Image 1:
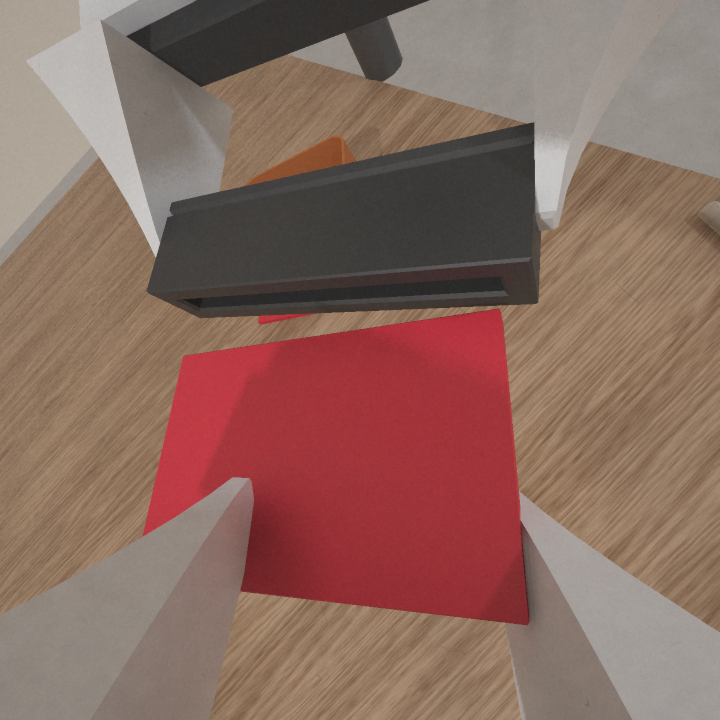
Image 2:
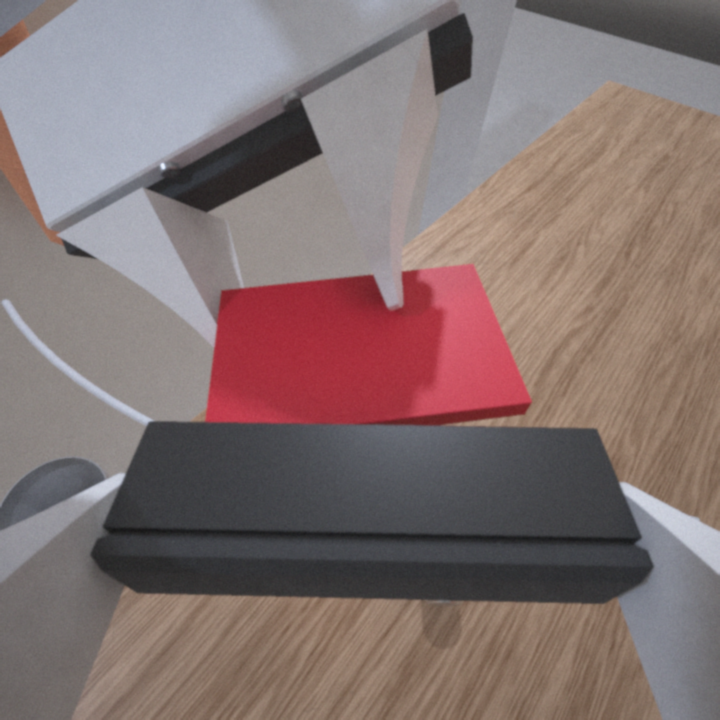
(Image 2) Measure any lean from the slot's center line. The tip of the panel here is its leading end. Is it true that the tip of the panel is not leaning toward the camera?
Yes
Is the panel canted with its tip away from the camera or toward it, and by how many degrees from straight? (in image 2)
Tip away from the camera, 5°
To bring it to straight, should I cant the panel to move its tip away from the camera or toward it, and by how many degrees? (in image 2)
Tip toward the camera, 5°
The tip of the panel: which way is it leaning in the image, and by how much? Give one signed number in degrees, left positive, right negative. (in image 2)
-8°
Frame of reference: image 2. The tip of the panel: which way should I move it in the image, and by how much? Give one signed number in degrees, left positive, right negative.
8°
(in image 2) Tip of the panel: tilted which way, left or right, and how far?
8° to the right
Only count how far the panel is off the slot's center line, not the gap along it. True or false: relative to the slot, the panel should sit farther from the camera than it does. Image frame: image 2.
False
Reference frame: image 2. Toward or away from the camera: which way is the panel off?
Away from the camera
